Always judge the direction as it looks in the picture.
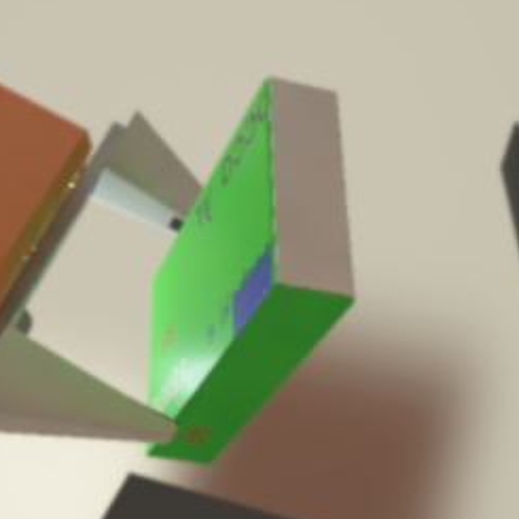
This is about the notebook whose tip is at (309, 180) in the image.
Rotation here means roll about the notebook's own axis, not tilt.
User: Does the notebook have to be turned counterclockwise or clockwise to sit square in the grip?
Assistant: clockwise
